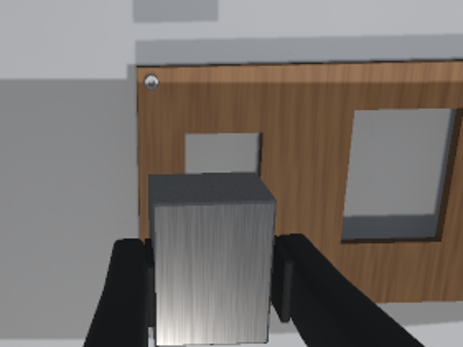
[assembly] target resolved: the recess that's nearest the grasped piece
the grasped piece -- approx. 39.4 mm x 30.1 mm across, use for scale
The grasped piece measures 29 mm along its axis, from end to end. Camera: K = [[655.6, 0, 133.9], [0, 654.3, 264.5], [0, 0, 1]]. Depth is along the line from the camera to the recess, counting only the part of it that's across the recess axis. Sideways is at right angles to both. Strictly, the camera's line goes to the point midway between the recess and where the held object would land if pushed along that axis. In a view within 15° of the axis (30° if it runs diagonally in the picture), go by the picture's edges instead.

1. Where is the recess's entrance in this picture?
[222, 182]
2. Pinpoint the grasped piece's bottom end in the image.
[200, 238]
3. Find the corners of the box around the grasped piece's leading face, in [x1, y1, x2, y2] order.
[150, 173, 252, 298]
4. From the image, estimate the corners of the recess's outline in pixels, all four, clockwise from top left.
[185, 134], [263, 132], [257, 228], [184, 229]
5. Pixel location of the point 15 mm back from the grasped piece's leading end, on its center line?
[206, 256]
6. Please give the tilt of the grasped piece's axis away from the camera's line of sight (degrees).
21
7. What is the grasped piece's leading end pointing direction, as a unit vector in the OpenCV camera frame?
[-0.02, -0.38, 0.93]
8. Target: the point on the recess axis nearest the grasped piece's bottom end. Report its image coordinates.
[260, 252]
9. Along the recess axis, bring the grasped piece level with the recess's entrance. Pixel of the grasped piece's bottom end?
[178, 171]
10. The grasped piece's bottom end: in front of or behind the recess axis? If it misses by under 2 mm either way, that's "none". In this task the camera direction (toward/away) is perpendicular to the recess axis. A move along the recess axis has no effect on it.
in front
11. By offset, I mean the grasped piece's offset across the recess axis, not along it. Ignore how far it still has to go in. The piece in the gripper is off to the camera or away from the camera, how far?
To the camera, 11.8 mm.
